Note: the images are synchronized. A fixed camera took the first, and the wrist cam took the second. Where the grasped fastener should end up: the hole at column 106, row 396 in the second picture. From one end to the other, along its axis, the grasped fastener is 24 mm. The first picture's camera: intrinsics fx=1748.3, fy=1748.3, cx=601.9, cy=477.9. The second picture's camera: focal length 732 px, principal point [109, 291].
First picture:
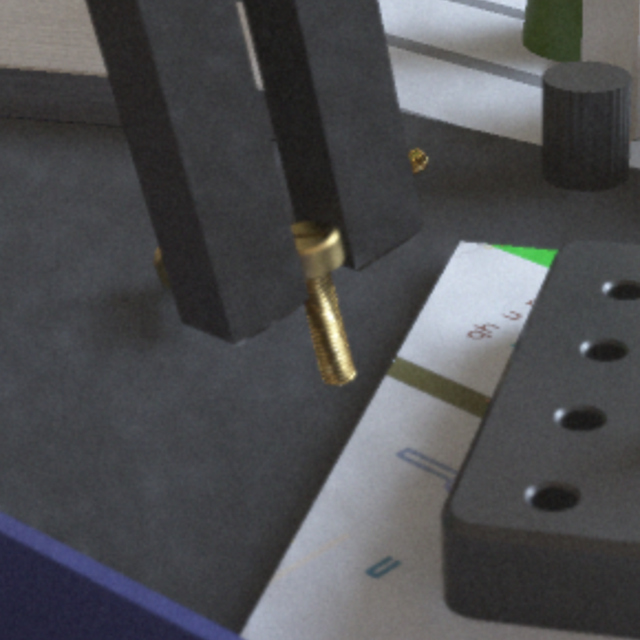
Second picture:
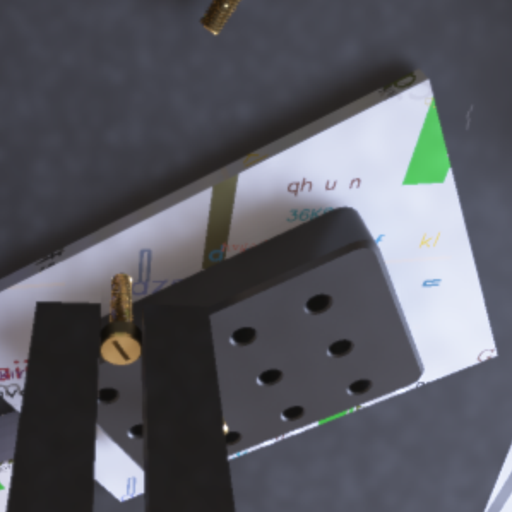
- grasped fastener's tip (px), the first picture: [338, 377]
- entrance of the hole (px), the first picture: [553, 496]
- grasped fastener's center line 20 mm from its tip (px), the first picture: [310, 259]
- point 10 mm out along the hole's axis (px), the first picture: [554, 432]
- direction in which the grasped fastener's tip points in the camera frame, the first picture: [0.11, 0.80, 0.59]
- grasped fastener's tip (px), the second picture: [121, 280]
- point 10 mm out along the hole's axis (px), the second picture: [110, 425]
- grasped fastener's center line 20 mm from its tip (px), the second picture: [121, 338]
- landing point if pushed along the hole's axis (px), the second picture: [121, 279]
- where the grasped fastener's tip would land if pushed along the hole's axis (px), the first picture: [338, 379]
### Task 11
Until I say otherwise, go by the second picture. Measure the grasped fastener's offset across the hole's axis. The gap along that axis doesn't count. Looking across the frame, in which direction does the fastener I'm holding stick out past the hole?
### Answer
To the right.
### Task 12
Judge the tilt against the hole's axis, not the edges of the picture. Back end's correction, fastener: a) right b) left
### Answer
a
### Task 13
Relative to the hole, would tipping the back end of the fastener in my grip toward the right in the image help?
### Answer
Yes
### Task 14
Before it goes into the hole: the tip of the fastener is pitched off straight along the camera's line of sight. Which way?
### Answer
Away from the lens
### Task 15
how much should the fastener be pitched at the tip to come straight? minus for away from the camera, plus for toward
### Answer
+5°
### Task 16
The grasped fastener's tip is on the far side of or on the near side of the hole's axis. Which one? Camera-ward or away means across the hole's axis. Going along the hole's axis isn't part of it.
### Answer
near side
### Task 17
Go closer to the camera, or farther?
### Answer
Farther.
